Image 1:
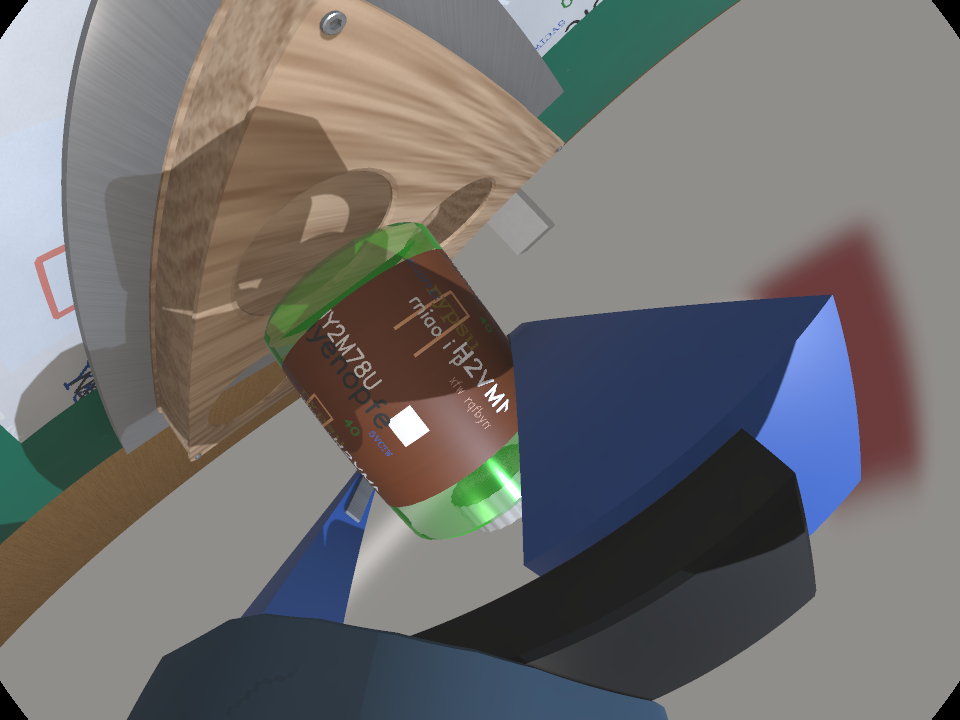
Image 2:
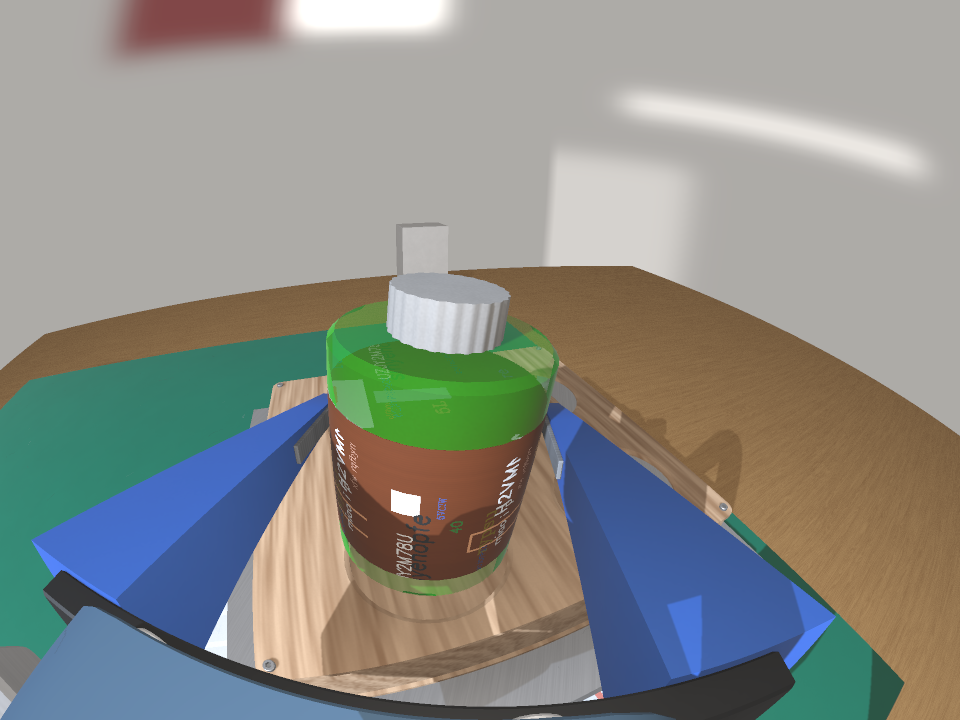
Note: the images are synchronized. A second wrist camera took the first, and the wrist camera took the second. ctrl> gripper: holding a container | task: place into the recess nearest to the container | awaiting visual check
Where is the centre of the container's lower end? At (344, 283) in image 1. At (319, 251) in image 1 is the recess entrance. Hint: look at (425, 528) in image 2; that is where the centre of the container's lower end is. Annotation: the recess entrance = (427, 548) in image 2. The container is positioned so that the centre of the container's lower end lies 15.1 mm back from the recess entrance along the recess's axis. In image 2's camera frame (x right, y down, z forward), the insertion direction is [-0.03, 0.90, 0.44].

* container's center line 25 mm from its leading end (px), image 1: (389, 346)
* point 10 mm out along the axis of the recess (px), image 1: (336, 271)
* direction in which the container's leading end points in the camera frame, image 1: [-0.59, -0.80, -0.12]
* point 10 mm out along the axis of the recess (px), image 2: (426, 533)
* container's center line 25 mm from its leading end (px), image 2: (429, 479)
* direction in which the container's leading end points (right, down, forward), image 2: [-0.14, 0.91, 0.40]
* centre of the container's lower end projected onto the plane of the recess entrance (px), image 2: (427, 551)
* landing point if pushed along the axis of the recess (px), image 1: (317, 250)
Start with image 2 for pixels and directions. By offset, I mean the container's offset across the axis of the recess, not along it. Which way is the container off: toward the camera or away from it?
Toward the camera, 1.4 mm.
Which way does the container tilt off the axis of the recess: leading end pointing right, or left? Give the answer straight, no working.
left
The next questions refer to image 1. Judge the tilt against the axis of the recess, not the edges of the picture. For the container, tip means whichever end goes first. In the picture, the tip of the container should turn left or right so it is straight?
left
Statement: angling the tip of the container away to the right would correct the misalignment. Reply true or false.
false
